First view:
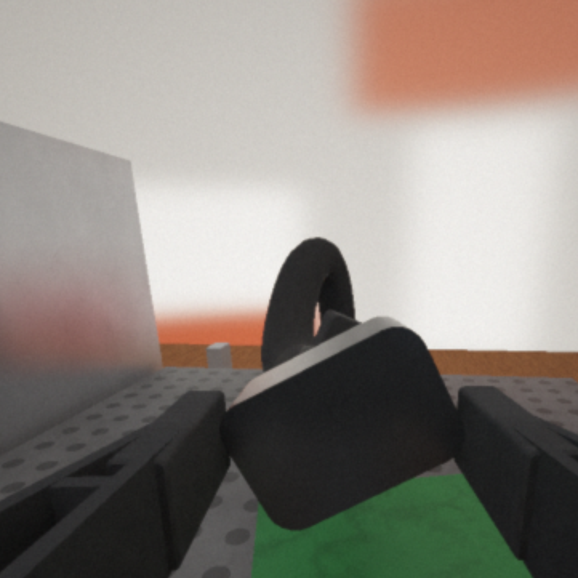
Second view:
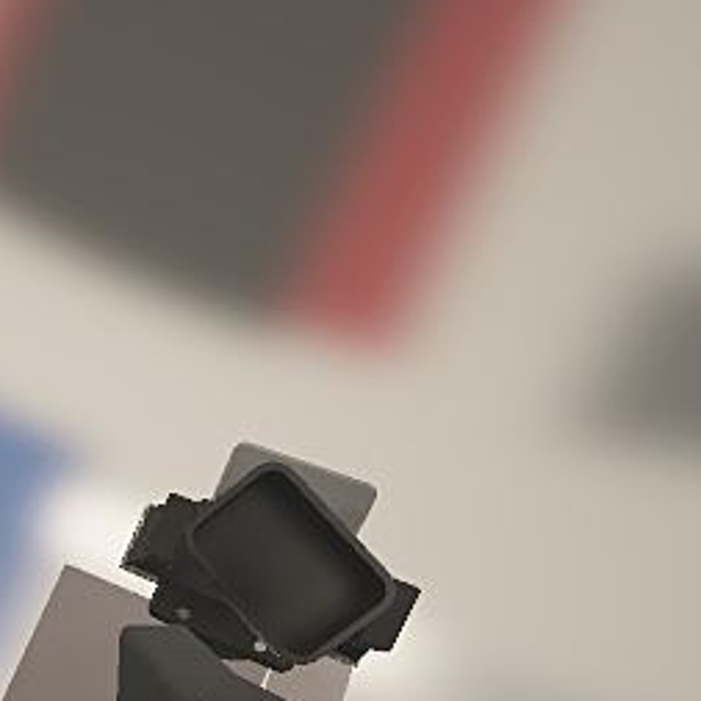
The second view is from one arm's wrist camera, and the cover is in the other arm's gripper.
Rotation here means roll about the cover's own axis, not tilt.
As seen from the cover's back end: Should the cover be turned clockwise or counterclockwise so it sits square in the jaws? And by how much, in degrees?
26.6 deg clockwise
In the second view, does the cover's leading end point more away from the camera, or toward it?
Toward
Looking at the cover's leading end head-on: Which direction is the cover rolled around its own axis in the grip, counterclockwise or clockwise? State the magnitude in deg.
26.6 deg clockwise
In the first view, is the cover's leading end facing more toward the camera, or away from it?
Away
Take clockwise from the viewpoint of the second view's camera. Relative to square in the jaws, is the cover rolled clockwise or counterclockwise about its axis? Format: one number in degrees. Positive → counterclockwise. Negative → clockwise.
-26.6
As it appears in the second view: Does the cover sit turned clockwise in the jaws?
Yes
